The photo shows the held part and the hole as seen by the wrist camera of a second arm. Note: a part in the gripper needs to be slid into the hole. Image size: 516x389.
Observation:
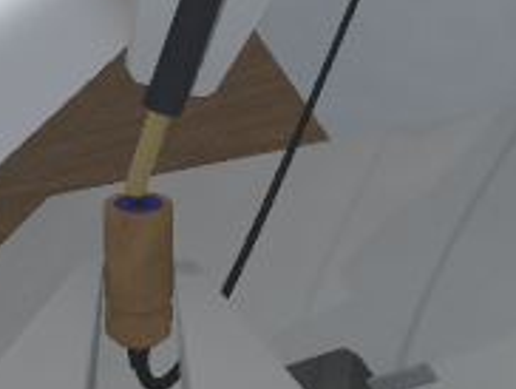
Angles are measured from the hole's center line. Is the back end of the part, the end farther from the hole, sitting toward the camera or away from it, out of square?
Toward the camera

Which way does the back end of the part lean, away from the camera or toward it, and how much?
Toward the camera, 4 degrees.

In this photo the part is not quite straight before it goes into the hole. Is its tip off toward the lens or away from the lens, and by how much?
Away from the lens, 4°

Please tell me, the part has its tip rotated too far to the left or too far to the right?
Too far to the left.

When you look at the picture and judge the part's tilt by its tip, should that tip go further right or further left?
The tip should go further right.

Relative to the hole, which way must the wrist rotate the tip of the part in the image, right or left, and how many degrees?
Right, 17 degrees

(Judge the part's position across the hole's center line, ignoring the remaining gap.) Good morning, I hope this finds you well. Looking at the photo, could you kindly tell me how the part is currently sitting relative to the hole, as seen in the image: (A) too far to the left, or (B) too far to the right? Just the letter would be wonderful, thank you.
A

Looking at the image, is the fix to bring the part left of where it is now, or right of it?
The fix is to bring it right.
